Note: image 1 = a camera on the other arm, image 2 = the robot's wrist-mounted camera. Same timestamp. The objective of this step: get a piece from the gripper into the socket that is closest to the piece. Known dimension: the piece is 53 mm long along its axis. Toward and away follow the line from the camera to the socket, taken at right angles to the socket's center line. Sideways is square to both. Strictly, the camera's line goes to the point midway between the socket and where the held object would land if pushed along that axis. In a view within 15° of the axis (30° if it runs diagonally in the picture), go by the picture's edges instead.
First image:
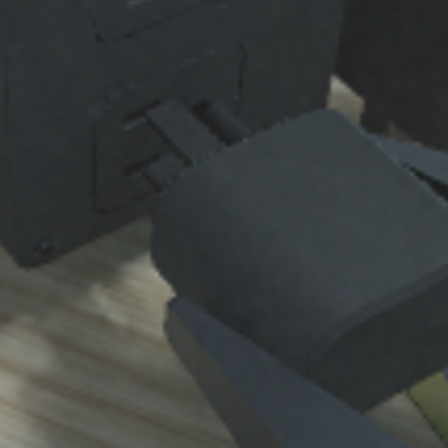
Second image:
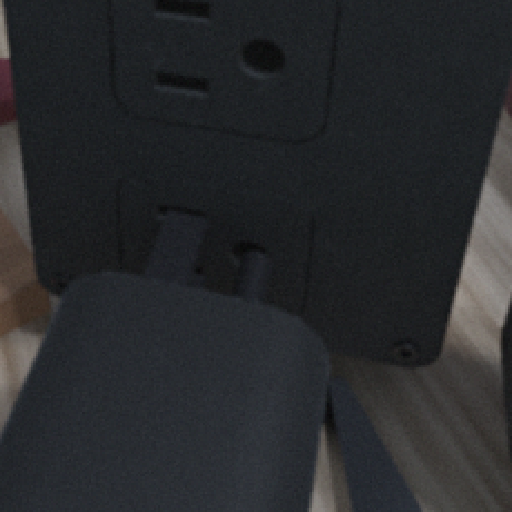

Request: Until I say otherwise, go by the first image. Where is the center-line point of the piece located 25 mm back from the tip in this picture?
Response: (276, 219)

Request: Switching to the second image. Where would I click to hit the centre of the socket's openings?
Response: (212, 249)

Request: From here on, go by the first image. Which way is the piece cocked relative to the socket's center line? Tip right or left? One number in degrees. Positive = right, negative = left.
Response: +1

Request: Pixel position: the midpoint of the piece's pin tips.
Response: (183, 124)

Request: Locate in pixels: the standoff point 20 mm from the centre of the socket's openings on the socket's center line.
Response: (242, 203)

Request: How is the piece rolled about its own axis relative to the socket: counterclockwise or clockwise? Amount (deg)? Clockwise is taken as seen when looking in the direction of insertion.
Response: 0°

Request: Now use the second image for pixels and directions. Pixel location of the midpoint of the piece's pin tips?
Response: (219, 251)

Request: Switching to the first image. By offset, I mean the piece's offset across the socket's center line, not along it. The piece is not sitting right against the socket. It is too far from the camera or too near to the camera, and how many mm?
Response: Too near to the camera, by 1 mm.

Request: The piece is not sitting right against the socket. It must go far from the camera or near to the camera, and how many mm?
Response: Far from the camera, by 1 mm.

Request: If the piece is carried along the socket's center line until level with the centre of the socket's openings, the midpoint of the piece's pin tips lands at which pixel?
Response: (176, 117)

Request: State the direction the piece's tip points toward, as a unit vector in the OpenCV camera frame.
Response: [-0.47, -0.55, 0.70]

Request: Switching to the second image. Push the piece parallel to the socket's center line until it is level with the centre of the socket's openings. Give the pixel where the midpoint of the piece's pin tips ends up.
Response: (221, 242)

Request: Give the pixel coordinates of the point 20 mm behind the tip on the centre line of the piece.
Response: (188, 360)

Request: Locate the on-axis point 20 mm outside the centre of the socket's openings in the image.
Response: (184, 357)

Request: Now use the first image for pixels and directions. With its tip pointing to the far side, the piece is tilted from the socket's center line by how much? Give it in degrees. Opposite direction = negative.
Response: +2

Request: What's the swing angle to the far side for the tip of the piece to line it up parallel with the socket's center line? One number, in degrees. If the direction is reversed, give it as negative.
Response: -2

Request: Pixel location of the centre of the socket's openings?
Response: (168, 129)
